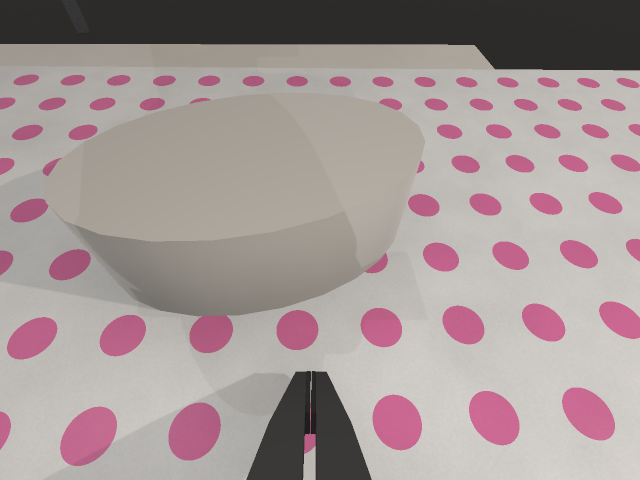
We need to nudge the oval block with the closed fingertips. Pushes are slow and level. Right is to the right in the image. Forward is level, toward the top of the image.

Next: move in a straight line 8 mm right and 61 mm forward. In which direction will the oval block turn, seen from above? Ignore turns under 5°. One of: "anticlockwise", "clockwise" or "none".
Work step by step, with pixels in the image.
The push goes from [311, 381] to [332, 229].
In the image, it goes mostly up.
The center of mass is at [259, 198]. Projected to the push's height, it's at [264, 225].
The push's line passes right of the center of mass.
Pushing up, right of the center of mass, turns it counterclockwise.
Answer: anticlockwise

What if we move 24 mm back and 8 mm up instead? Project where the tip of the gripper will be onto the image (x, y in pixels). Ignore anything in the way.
[309, 476]
